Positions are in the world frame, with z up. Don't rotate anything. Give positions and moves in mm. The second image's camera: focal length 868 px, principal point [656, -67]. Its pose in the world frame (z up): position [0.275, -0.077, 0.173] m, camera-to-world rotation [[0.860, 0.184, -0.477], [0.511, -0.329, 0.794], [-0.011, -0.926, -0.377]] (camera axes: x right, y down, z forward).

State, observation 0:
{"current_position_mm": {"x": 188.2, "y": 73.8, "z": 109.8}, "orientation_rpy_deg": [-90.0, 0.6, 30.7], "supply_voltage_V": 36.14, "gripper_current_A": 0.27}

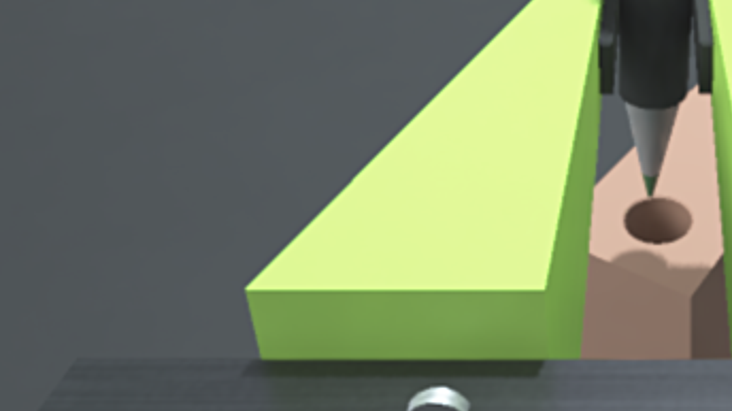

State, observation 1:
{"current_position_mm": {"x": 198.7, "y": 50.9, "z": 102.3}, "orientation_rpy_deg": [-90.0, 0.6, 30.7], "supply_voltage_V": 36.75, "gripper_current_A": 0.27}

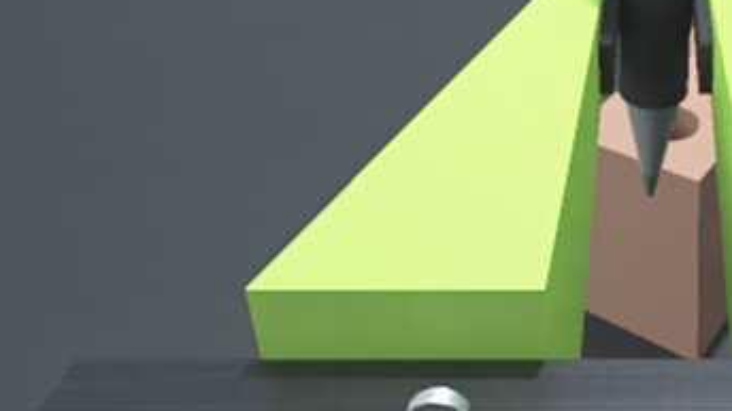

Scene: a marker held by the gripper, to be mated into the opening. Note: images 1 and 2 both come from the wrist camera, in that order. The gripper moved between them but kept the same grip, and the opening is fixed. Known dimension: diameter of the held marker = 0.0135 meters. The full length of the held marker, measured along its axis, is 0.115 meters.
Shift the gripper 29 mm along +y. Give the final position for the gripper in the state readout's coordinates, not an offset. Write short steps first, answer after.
Now at {"x": 198.7, "y": 50.9, "z": 102.3}
Move by {"x": 0.0, "y": 29.0, "z": 0.0}
x: 198.7 + 0.0 = 198.7
y: 50.9 + 29.0 = 79.9
z: 102.3 + 0.0 = 102.3
Answer: {"x": 198.7, "y": 79.9, "z": 102.3}
